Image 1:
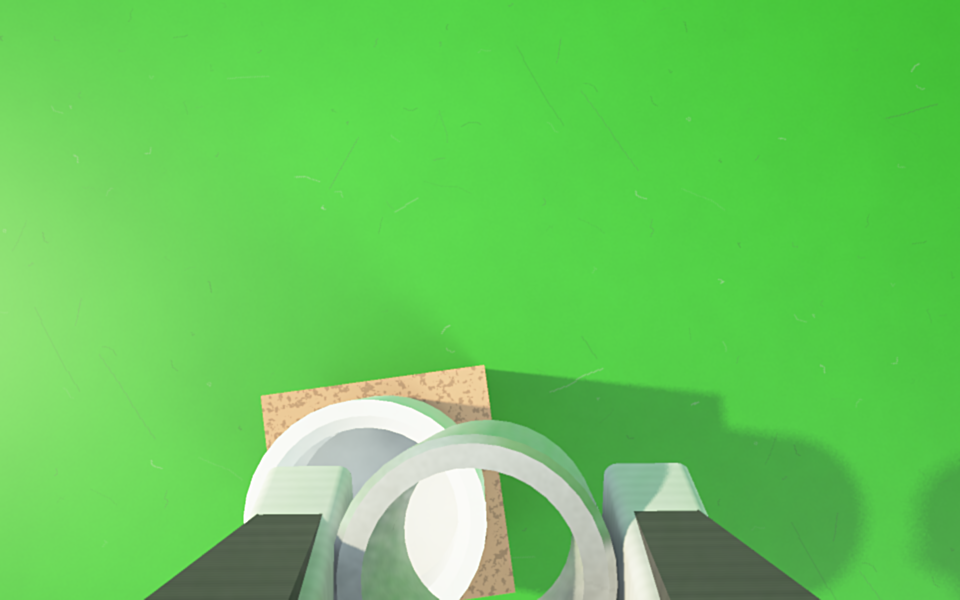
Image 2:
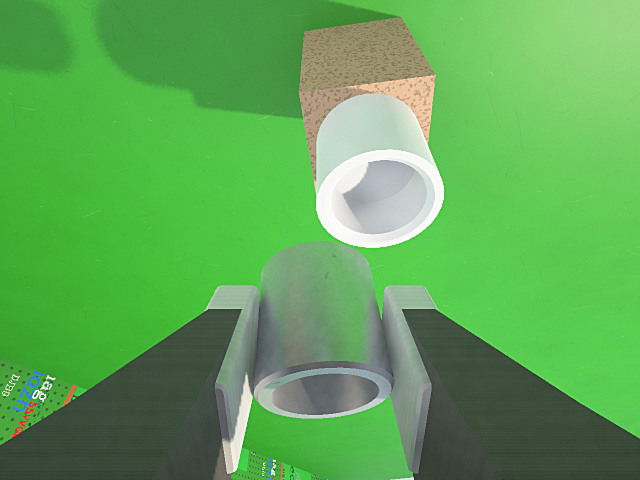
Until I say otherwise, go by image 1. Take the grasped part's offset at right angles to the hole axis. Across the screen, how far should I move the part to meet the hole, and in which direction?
19.4 mm to the left
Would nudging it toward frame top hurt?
Yes
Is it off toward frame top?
Yes
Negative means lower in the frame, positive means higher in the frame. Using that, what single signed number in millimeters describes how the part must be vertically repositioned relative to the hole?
-3.1 mm
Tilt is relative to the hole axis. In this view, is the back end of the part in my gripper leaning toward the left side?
Yes
